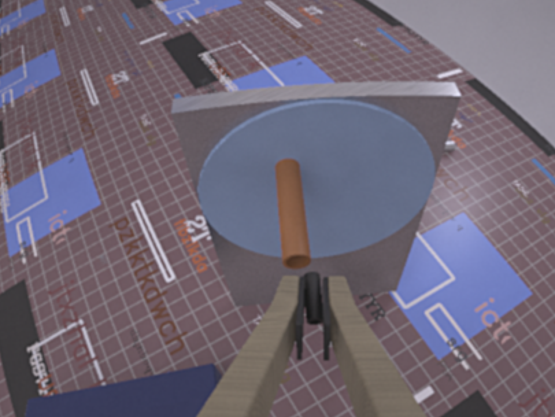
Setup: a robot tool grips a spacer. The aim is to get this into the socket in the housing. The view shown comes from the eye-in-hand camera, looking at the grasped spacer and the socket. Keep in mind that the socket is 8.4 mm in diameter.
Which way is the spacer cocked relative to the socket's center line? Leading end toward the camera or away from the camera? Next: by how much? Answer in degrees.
0°
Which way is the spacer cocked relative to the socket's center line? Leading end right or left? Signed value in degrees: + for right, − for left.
2
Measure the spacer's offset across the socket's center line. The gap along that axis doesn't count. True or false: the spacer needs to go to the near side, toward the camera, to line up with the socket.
True
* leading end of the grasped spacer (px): [311, 275]
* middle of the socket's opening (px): [296, 262]
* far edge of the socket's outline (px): [297, 267]
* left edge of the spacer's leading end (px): [303, 276]
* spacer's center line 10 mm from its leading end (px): [313, 300]
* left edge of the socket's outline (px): [285, 263]
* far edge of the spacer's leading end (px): [312, 279]
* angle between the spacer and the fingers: 37°
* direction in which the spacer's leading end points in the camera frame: [-0.08, -0.89, 0.45]
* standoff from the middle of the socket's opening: 5.3 mm
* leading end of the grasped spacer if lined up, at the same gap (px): [298, 274]
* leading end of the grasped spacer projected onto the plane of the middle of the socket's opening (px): [310, 263]
